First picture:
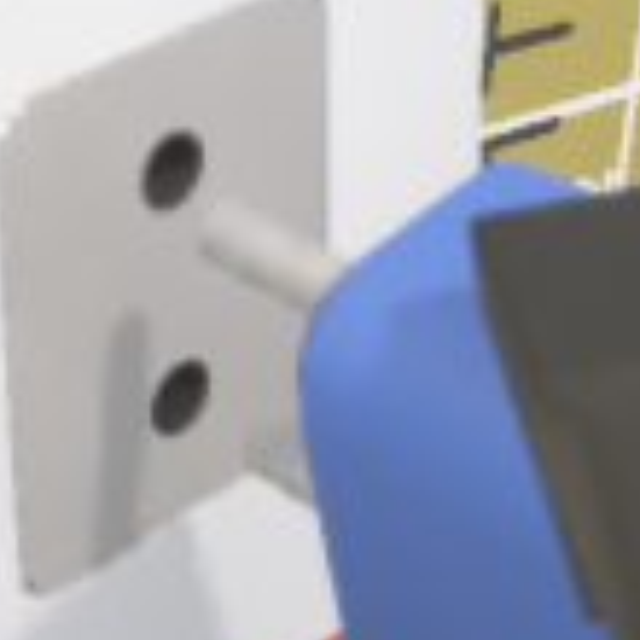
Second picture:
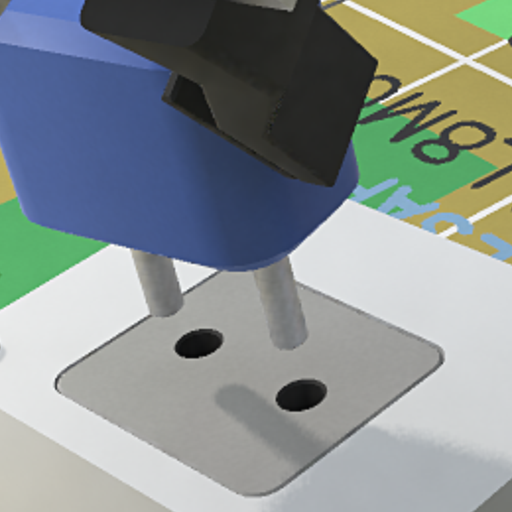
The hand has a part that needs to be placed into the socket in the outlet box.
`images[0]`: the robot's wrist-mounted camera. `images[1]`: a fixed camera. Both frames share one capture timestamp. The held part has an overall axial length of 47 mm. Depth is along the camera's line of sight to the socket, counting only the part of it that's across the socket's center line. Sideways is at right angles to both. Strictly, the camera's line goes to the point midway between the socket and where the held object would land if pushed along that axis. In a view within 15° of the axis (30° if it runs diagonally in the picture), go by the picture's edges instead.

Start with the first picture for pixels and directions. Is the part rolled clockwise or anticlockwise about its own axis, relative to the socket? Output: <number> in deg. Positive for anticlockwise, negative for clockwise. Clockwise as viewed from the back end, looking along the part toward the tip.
+10.6

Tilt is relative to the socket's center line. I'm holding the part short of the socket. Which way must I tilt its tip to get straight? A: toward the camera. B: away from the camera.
A

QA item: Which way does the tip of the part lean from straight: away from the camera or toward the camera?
The tip leans 2.1° away from the camera.

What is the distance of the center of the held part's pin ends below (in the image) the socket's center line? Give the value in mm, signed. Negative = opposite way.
+1.1

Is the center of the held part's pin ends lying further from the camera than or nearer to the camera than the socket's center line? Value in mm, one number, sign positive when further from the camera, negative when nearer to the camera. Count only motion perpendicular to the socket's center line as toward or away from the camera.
-1.1

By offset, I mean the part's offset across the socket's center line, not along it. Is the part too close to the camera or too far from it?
Too close

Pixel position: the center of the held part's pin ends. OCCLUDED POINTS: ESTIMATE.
(238, 338)

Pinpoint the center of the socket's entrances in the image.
(177, 287)

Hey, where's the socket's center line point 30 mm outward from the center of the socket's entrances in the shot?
(519, 472)

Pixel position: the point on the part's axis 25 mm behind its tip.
(530, 504)

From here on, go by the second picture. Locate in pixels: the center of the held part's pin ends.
(228, 324)

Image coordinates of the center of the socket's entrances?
(249, 368)

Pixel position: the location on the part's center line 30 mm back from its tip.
(168, 112)

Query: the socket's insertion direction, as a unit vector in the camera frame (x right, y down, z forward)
[0.08, 0.87, 0.48]

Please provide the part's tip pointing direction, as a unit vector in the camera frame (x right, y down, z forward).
[0.12, 0.86, 0.49]

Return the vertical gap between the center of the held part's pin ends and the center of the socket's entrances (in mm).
7.6 mm

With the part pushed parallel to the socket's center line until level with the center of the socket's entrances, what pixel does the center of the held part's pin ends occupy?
(239, 375)

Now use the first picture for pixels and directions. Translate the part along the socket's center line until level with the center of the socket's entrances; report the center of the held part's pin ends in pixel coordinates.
(161, 296)

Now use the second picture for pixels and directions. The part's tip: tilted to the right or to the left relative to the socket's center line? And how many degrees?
Right, 2.2 deg

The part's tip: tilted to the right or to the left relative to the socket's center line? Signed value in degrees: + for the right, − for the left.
+2.2
